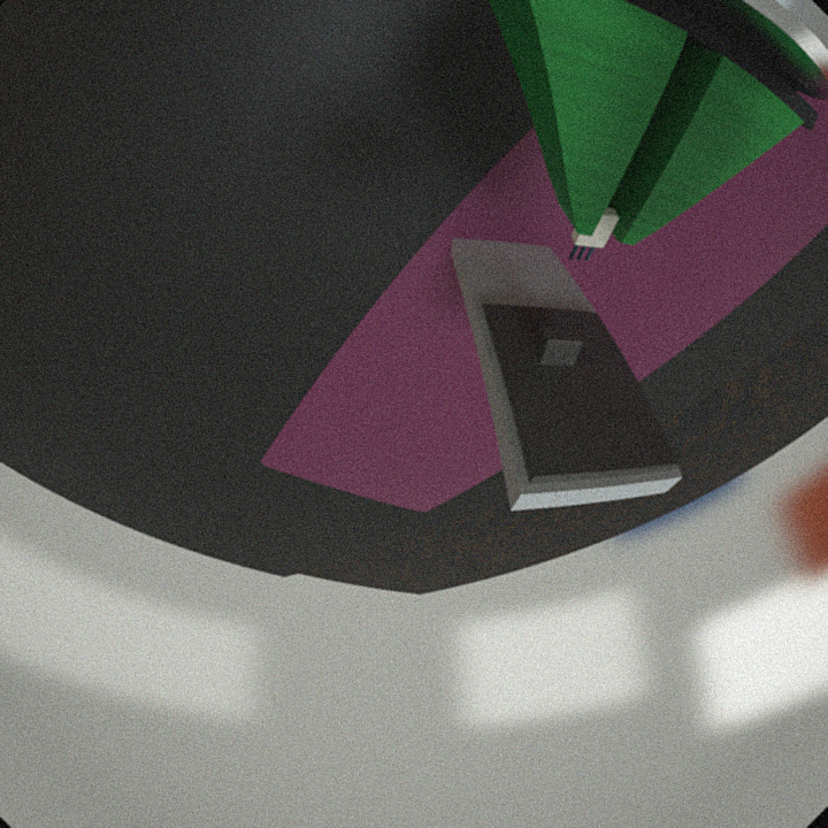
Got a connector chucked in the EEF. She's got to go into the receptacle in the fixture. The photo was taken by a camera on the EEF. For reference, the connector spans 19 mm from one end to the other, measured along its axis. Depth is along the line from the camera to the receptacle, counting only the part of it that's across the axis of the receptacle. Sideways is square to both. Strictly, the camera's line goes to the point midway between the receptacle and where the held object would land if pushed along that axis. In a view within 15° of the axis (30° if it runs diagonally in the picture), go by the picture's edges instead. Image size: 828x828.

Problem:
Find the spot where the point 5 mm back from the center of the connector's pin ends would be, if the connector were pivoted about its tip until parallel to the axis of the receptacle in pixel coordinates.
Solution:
x=582, y=244
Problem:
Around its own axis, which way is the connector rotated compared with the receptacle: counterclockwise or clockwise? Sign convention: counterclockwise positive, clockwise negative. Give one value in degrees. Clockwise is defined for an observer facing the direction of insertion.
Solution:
0
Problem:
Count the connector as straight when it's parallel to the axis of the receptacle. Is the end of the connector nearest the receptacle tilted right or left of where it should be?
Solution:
left
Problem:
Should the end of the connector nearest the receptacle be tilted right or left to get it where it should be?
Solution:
right
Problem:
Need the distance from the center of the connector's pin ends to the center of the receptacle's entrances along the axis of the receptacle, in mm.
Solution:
23
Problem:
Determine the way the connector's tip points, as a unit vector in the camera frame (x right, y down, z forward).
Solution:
[0.03, 0.31, 0.95]
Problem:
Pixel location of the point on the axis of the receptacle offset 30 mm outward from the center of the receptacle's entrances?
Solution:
x=593, y=247
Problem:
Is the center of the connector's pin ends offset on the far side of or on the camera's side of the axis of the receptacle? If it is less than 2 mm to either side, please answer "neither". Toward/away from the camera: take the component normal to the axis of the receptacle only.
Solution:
far side
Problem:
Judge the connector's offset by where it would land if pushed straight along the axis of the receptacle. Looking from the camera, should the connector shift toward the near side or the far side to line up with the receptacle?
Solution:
Near side
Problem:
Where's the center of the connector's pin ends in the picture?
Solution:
x=578, y=259
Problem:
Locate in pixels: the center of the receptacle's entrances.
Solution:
x=563, y=333
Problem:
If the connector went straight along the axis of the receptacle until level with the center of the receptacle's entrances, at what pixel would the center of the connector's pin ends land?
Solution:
x=557, y=322
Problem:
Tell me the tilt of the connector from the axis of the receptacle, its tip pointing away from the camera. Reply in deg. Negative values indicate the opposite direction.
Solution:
20
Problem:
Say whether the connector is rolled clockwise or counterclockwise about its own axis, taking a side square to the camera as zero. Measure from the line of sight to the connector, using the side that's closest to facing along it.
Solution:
counterclockwise
